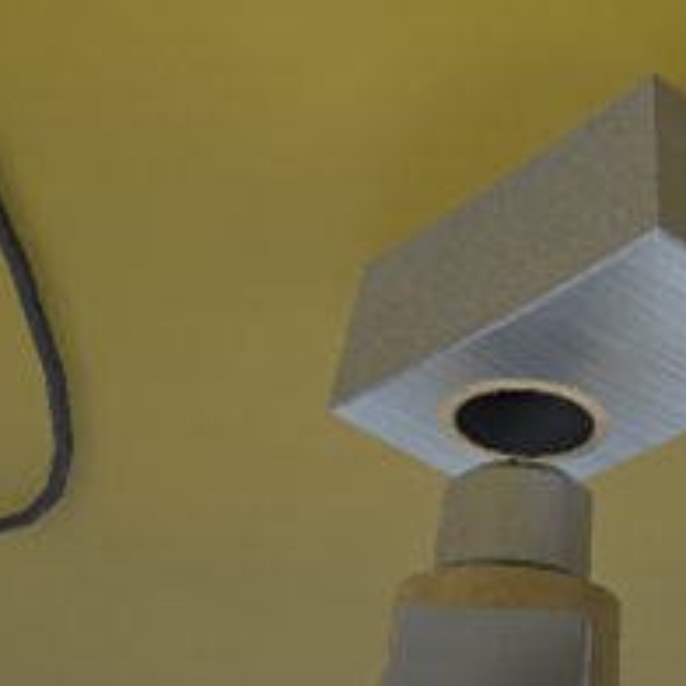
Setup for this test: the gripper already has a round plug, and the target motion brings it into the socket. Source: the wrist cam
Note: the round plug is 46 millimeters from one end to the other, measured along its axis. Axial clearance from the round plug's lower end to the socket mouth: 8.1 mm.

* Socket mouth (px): (524, 424)
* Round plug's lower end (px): (519, 481)
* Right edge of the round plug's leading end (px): (571, 484)
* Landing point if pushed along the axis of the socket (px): (526, 417)
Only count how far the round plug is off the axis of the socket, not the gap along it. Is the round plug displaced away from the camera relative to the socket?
No
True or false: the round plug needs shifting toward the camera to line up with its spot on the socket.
False
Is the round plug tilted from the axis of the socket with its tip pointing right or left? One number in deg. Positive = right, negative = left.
0
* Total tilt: 3°
